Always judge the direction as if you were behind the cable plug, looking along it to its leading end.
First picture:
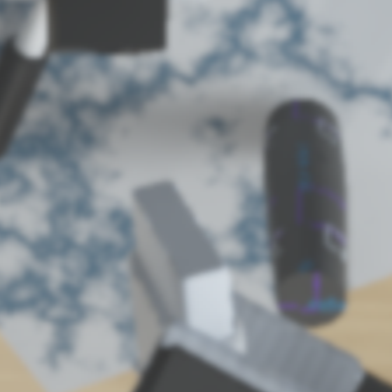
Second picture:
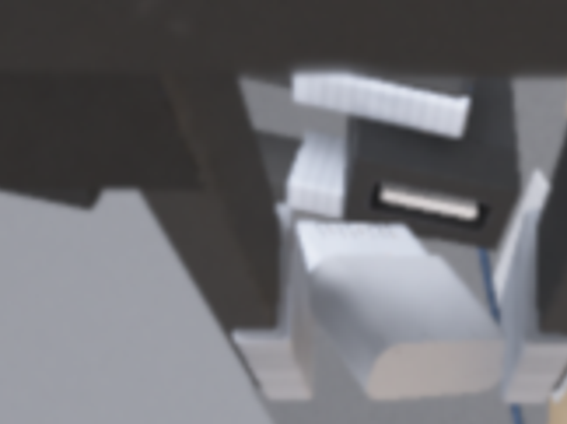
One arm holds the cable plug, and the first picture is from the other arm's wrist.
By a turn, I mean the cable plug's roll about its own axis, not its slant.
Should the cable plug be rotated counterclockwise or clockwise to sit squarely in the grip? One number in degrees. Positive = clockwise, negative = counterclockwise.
-21

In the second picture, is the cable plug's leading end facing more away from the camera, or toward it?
Away
